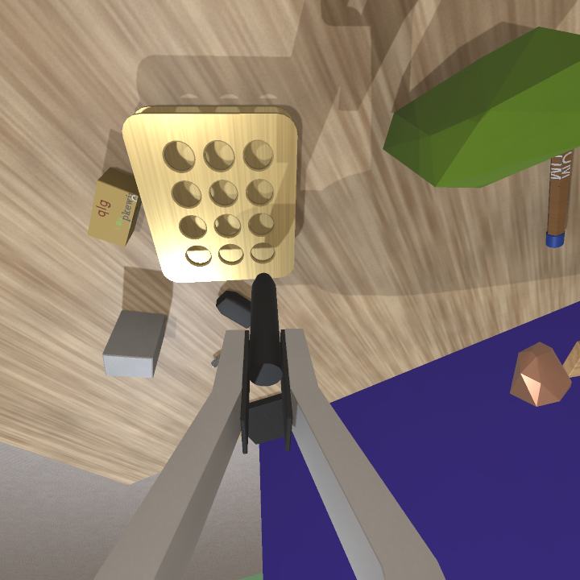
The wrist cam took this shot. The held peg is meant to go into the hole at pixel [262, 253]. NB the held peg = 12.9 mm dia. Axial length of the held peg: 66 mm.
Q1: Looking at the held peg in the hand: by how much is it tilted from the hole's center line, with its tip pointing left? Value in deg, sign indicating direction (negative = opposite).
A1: -1

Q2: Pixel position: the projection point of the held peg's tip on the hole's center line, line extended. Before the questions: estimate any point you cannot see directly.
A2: (263, 268)

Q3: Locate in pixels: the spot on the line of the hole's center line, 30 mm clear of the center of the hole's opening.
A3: (265, 286)

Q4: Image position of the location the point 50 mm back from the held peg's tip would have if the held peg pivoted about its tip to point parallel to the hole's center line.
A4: (268, 351)

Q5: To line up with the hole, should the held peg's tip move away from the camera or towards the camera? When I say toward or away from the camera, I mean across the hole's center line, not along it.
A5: towards

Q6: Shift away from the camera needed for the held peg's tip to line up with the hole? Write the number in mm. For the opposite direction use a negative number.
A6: -7

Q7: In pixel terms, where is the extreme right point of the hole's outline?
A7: (274, 252)

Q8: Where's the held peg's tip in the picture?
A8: (263, 279)

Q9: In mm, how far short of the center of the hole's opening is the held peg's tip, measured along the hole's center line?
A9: 15 mm

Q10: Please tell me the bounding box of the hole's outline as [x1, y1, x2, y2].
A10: [251, 243, 274, 262]

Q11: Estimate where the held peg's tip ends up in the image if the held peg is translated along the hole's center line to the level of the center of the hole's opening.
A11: (262, 263)

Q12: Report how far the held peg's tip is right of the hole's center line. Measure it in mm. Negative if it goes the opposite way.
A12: 0

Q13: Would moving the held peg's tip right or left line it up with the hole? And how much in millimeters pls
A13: 0 mm
